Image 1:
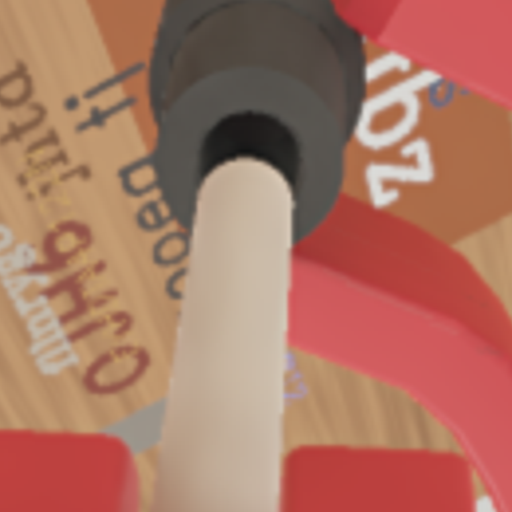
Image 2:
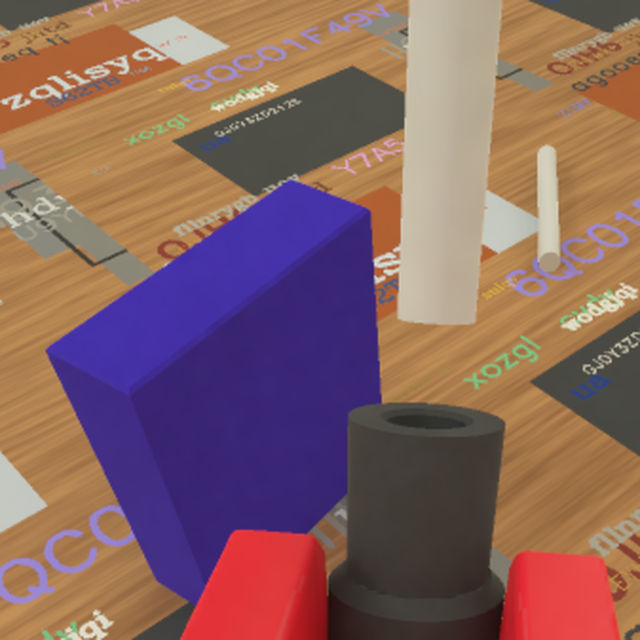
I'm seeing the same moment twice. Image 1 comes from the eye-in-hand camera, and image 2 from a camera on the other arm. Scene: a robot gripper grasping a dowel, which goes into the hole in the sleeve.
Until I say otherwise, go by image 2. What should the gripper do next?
It's lined up and straight, so slide it straight in.
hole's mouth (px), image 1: [249, 164]
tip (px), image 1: [245, 206]
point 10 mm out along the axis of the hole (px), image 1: [242, 235]
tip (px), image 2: [436, 320]
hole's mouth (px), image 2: [426, 418]
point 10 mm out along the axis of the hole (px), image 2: [436, 264]
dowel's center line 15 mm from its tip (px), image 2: [453, 43]
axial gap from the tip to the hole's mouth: 6.6 mm
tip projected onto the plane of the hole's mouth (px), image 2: [429, 418]
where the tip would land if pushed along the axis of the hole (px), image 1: [249, 160]

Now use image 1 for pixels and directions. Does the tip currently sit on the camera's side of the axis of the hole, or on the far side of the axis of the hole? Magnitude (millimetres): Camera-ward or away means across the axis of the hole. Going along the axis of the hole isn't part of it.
camera's side, 0.2 mm
